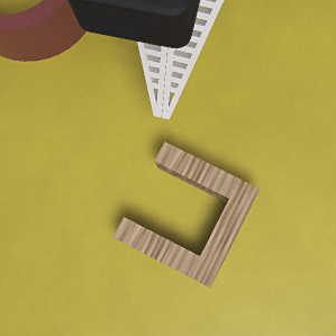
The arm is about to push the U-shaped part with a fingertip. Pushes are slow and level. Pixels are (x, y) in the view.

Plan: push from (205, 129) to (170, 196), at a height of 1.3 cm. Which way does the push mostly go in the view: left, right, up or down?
down

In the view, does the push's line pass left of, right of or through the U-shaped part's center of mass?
Left of it

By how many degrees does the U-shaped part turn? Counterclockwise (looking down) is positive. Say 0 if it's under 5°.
23
